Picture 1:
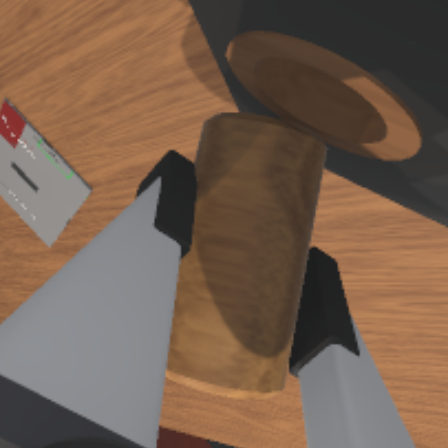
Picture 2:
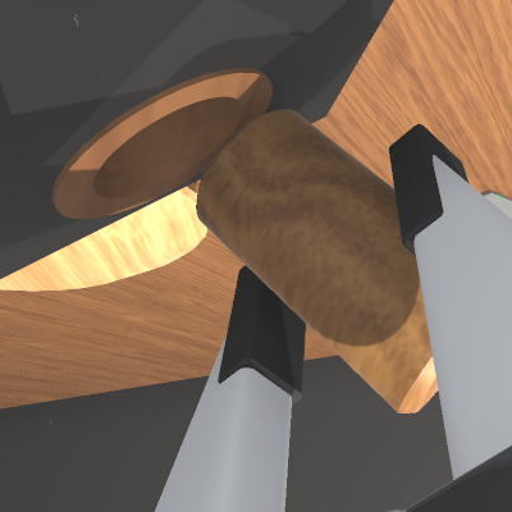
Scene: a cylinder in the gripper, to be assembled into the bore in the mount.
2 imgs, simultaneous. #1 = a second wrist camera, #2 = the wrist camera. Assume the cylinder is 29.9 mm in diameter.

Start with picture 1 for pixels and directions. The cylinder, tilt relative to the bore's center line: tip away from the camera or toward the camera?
toward
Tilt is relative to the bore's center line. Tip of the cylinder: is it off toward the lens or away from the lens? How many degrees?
Toward the lens, 3°
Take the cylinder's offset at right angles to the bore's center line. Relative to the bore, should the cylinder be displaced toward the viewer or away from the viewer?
Toward the viewer
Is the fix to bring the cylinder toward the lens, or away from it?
Toward the lens, 18.8 mm.
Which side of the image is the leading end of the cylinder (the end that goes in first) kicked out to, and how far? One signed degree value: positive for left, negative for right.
18°
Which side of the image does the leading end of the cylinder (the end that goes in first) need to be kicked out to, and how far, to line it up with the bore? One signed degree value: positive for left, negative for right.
-18°
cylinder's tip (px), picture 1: [266, 129]
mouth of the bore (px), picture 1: [317, 102]
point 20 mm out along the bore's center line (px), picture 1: [271, 184]
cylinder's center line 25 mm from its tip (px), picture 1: [244, 234]
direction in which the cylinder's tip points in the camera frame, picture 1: [0.21, -0.95, 0.24]
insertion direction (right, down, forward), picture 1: [0.50, -0.82, 0.28]
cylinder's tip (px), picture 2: [246, 163]
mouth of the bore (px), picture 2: [172, 148]
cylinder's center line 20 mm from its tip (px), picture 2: [314, 222]
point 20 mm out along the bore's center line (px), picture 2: [227, 239]
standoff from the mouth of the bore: 0.0051 m
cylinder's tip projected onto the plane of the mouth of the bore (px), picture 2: [233, 143]
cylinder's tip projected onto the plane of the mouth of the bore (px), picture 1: [276, 111]
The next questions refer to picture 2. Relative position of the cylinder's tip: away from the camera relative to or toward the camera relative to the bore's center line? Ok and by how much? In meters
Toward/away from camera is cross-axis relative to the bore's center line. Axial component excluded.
0.0170 m away
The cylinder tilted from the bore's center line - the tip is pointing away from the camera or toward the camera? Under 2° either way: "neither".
away
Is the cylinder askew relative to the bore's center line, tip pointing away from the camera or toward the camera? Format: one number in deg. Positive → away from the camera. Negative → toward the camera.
+12
